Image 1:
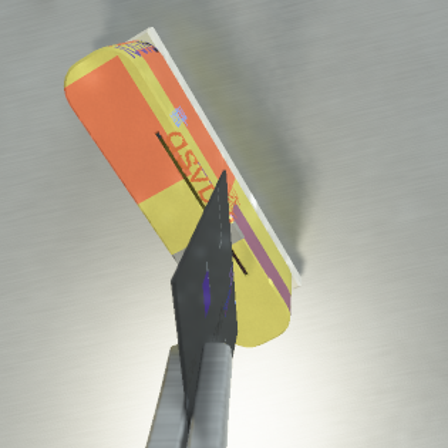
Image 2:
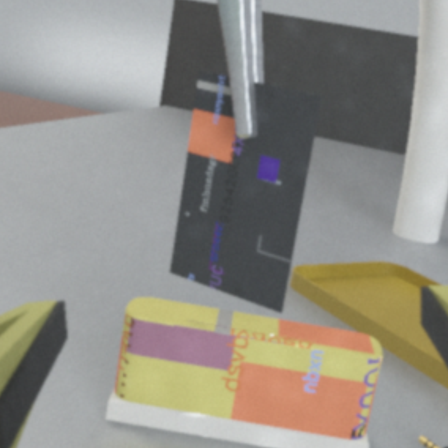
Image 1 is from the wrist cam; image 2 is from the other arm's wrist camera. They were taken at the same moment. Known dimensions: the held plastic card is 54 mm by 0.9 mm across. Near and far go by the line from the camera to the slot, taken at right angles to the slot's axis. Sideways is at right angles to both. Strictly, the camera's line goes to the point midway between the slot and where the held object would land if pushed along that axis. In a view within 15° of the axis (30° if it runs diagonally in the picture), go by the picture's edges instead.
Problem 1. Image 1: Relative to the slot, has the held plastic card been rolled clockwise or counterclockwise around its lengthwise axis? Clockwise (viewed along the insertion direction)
clockwise

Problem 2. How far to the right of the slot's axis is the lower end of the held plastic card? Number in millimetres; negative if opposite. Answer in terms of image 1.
13.3

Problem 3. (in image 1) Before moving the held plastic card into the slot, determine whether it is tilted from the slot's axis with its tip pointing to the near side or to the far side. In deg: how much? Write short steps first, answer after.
Tip at (231, 255)
50 mm back along its center line: (211, 326)
If it were straight, that would be at (211, 326)
The difference has a component of 0.0 px to the far side
At about 3.61 px/mm, that's 0.0 / 3.61 = 0.0 mm
Its rear end leans asin(0.0 / 50) = 0° that way
=> 0°

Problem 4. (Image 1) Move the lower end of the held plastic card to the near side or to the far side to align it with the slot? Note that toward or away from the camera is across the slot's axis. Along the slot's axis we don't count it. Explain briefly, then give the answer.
Image 1: tip at (231, 255), slot at (203, 208)
Image 2: tip at (223, 292), slot at (251, 330)
Let g be the gap along the axis, d the offset away from image 1's camera, and s the offset to the right in image 1
s ≈ 13.3 mm
In image 1 it looks 9.4 mm out along the axis: 0.31 g + 0.95 d - 0.09 s = 9.4
In image 2 it looks 13.1 mm out along the axis: 0.92 g + 0.29 d - 0.25 s = 13.1
Solving: g = 16.0 mm, d = 5.9 mm
=> near side

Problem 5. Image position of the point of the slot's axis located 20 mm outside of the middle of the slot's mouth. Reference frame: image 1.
(194, 226)

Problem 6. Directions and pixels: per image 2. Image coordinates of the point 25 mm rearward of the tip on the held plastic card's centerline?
(233, 233)

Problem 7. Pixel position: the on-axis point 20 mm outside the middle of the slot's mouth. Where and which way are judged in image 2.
(259, 285)

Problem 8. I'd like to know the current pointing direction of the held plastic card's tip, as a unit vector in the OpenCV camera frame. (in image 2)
[-0.16, 0.96, 0.21]

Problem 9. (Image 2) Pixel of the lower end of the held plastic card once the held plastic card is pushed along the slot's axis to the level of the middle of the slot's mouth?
(217, 328)

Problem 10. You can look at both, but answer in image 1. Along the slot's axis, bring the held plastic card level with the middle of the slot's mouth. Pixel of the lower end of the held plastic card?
(235, 238)
